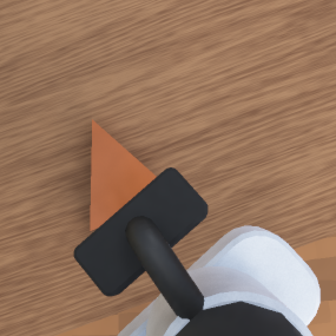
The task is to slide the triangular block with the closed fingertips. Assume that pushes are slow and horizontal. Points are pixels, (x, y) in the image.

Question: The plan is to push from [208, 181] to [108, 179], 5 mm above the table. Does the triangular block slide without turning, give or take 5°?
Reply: No
